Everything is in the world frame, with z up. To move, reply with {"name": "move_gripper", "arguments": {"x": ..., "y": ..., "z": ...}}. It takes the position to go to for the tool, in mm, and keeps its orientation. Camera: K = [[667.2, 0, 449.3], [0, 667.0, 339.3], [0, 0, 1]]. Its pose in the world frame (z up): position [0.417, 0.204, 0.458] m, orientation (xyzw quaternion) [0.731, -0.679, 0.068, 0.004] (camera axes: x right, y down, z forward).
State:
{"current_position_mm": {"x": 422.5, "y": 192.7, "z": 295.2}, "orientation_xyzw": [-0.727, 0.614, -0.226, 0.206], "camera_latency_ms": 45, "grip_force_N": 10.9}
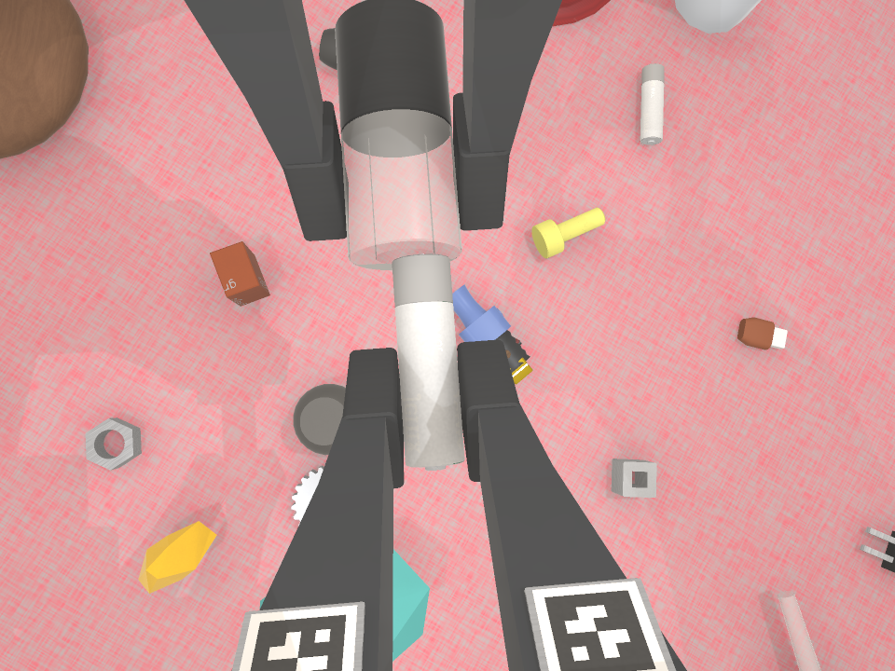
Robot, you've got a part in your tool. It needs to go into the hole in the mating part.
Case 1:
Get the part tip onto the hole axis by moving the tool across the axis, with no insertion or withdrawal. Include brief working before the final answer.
Now at {"x": 422.5, "y": 192.7, "z": 295.2}
Move by {"x": -0.5, "y": 3.6, "z": -0.4}
x: 422.5 - 0.5 = 422.0
y: 192.7 + 3.6 = 196.3
z: 295.2 - 0.4 = 294.8
So: {"name": "move_gripper", "arguments": {"x": 422.0, "y": 196.3, "z": 294.8}}
